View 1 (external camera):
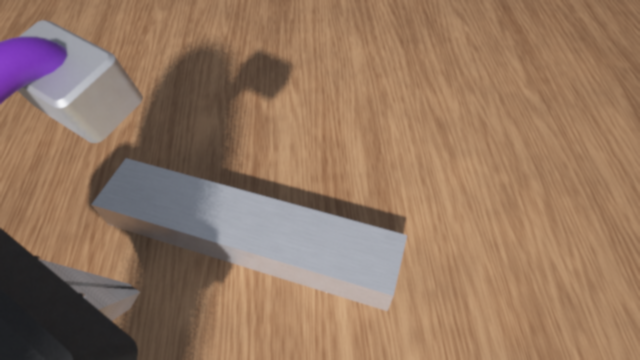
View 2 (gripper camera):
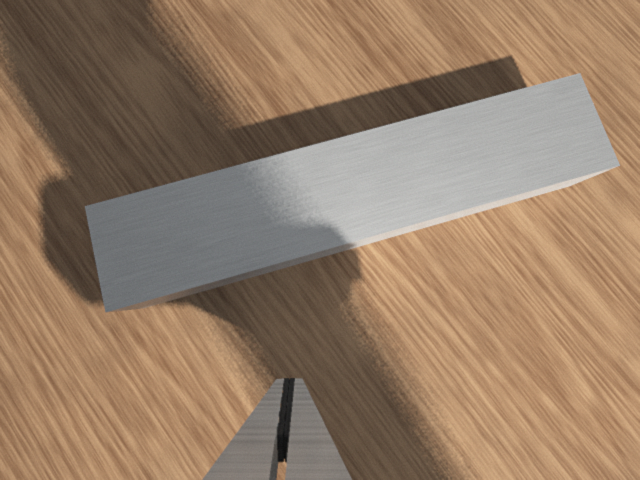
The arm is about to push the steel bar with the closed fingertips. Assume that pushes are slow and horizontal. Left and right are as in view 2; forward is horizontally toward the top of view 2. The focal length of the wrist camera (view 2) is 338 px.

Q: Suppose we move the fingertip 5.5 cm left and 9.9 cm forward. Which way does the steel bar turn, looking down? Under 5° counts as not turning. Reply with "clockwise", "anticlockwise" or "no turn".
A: clockwise

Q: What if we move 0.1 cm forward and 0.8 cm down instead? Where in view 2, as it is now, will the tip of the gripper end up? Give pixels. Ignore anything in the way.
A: [291, 381]

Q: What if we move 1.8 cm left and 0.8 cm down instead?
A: [245, 384]
